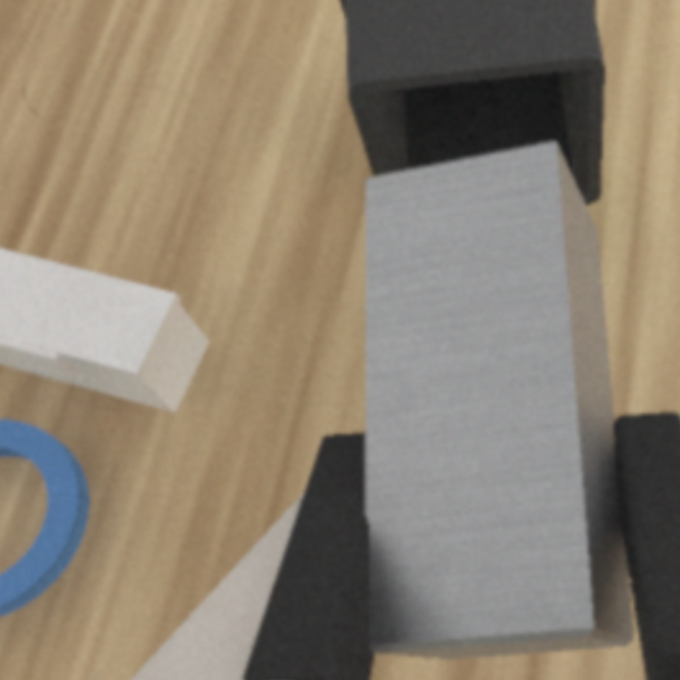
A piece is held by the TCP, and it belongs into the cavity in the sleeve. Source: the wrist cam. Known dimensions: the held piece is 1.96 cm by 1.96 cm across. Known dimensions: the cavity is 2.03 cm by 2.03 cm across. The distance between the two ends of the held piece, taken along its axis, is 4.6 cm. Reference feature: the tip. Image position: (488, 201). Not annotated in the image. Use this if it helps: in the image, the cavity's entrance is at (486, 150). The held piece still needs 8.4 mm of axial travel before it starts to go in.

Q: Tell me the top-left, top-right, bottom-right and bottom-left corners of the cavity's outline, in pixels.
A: (379, 101), (575, 79), (576, 192), (410, 210)

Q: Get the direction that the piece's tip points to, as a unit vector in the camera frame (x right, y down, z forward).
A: [-0.06, -0.94, 0.34]

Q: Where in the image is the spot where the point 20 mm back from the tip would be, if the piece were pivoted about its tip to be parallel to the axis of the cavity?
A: (505, 371)

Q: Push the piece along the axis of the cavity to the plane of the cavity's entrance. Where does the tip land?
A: (482, 138)

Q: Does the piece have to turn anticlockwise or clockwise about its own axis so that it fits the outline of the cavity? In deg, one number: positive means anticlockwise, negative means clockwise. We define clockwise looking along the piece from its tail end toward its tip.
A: -13

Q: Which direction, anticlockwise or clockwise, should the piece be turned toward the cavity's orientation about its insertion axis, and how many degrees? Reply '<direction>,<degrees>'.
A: clockwise,13

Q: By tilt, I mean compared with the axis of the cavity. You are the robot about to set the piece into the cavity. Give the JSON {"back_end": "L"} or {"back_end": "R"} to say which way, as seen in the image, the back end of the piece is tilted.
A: {"back_end": "L"}

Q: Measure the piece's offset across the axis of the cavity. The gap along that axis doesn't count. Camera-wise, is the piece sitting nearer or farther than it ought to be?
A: nearer

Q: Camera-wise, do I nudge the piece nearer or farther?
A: farther

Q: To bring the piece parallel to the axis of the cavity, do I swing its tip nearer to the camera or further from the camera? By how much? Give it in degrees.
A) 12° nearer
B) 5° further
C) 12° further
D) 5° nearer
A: B

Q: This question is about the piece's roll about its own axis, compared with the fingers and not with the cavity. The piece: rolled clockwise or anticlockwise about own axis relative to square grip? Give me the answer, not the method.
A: Anticlockwise

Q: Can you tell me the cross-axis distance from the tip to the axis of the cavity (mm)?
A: 2
